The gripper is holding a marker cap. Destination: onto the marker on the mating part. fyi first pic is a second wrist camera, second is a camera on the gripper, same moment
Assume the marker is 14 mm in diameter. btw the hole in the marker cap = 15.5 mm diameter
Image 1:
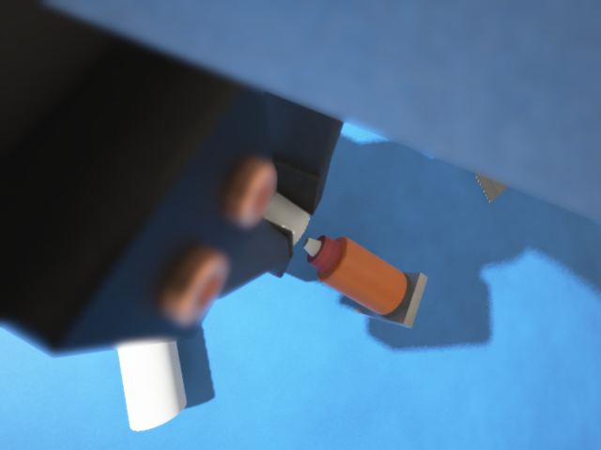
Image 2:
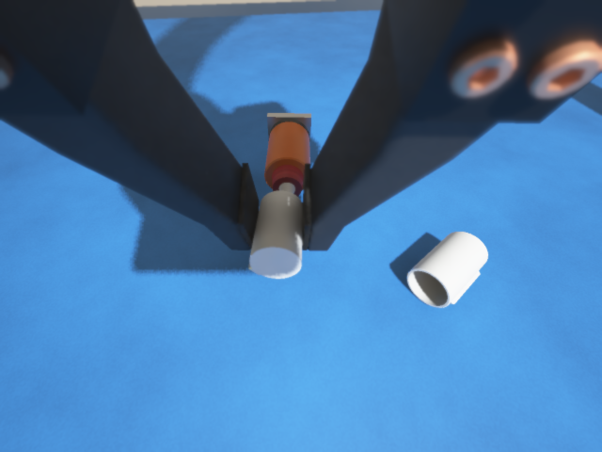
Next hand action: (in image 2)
Move the marker cap 1.9 mm to the right and 1.2 mm nearer to the camera. Then slide it straight on.
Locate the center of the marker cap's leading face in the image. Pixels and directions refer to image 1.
[296, 232]
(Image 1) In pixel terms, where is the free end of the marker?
[305, 242]
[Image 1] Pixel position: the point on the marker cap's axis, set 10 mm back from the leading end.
[275, 218]
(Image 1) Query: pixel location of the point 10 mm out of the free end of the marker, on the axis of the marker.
[284, 229]
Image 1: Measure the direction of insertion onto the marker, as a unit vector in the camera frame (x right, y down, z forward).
[0.83, 0.51, 0.25]
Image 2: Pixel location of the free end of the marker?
[286, 196]
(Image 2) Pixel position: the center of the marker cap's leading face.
[281, 207]
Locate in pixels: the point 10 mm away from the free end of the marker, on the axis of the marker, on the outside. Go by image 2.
[286, 214]
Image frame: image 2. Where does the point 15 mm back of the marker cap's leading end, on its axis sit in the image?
[278, 234]
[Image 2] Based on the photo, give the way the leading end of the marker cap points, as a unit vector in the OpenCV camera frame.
[0.03, -0.72, 0.69]
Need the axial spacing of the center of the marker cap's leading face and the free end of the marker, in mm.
4.9 mm
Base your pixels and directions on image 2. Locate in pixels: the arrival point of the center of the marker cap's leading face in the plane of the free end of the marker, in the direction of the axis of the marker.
[282, 198]
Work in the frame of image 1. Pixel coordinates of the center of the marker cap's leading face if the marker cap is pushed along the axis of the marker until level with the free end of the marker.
[306, 238]
